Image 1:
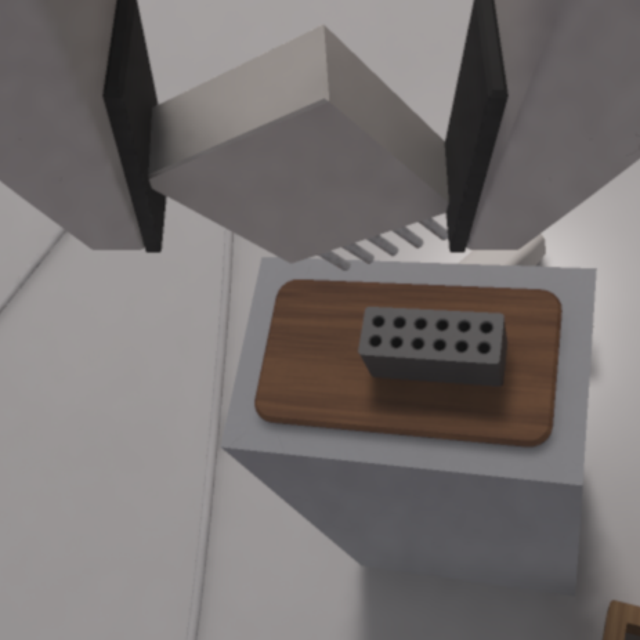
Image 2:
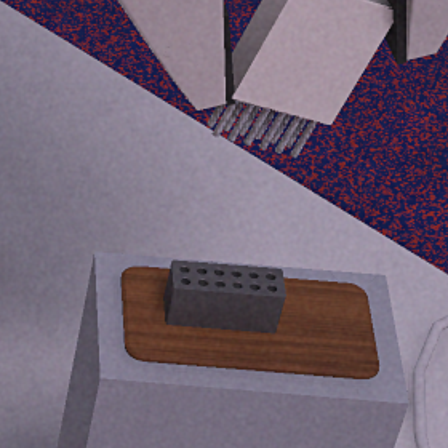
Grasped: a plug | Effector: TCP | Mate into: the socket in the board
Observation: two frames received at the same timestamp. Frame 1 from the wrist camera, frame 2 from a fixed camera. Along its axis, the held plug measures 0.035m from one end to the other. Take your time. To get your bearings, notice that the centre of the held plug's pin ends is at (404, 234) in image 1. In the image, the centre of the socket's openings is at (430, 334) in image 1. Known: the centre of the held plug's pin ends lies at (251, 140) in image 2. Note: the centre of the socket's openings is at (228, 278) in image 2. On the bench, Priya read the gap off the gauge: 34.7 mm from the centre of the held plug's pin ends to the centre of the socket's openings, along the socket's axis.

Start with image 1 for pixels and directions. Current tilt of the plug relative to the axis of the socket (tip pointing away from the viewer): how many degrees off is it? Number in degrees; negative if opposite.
2
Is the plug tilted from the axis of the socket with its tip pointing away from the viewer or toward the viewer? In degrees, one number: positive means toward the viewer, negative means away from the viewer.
-2
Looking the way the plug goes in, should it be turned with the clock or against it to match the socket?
With it
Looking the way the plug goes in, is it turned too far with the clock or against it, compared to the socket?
Against it
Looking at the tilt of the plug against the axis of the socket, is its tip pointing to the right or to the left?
Right
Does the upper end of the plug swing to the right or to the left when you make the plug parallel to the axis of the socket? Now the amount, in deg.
Right, 20°
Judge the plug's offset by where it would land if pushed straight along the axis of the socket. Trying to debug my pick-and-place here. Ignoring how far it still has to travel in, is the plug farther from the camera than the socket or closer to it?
Closer
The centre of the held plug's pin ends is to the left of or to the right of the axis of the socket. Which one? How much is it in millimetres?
Right, 1.0 mm
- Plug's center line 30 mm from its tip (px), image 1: (260, 131)
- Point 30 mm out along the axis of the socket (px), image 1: (399, 242)
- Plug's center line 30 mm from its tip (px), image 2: (328, 10)
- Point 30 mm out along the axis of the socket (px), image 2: (256, 164)
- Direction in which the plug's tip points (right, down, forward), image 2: [-0.35, 0.76, 0.55]
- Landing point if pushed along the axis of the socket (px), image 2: (219, 272)
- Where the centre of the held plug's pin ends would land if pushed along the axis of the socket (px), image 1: (439, 343)
